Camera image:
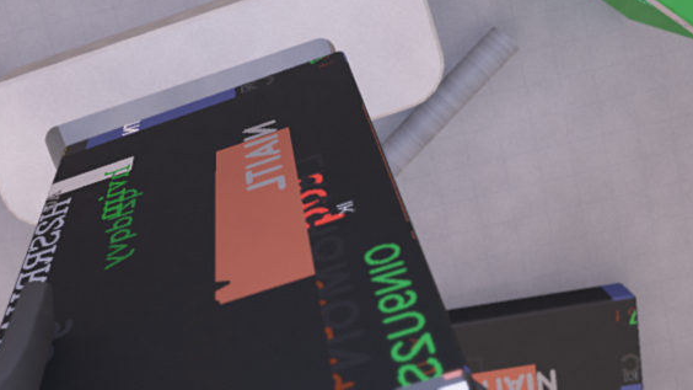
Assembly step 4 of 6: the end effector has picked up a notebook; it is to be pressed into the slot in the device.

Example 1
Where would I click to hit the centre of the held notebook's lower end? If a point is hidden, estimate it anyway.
(206, 113)
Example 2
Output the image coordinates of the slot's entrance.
(193, 108)
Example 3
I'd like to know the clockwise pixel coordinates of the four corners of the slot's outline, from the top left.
(40, 131), (330, 33), (347, 85), (60, 181)
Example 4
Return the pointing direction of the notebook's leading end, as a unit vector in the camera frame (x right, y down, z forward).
[0.00, -0.35, 0.94]
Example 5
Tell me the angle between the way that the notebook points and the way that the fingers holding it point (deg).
3.5°
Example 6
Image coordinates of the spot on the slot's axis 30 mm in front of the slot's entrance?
(190, 143)
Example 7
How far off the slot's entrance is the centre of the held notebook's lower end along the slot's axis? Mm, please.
Hard to tell from nearly end-on: probably 0 to 21 mm. A side view would settle it.
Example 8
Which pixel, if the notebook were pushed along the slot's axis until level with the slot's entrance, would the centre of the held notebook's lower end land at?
(206, 104)
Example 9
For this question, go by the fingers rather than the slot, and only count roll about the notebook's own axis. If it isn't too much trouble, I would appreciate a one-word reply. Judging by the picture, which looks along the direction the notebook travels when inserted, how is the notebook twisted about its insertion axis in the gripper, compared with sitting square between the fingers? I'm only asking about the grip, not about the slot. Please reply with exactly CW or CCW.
CCW
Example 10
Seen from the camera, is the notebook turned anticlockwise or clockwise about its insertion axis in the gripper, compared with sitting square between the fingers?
Anticlockwise
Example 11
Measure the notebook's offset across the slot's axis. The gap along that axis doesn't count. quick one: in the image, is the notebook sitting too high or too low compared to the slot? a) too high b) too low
a
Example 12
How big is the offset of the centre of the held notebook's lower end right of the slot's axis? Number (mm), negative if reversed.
3.5
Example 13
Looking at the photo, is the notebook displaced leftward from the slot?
No
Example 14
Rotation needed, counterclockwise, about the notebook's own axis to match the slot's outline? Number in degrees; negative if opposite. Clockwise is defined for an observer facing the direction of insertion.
-2.1
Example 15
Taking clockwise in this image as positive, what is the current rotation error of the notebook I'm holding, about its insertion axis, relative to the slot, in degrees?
-2.1°
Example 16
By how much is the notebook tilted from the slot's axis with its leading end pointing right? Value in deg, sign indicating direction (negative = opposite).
0.4
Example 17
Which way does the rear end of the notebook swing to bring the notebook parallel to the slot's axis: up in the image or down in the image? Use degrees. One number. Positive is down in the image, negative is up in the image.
-10.2
